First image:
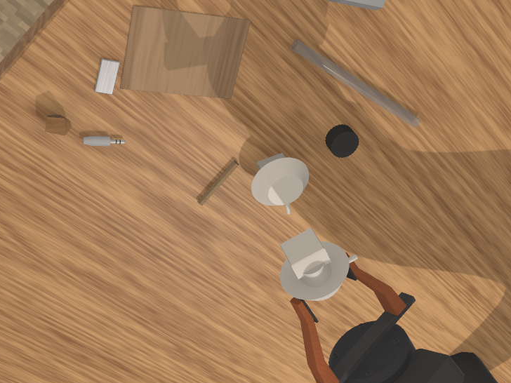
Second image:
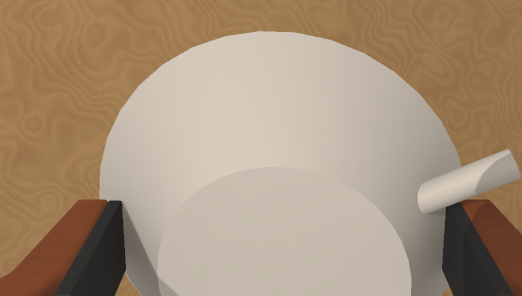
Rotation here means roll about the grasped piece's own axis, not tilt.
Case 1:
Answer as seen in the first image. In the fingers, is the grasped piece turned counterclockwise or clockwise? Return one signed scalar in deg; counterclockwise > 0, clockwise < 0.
-25
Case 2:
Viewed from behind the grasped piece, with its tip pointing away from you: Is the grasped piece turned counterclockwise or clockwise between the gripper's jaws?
counterclockwise
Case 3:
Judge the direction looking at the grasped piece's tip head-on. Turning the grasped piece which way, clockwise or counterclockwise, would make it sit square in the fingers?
counterclockwise
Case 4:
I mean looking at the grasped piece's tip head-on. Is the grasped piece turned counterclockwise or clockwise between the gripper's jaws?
clockwise
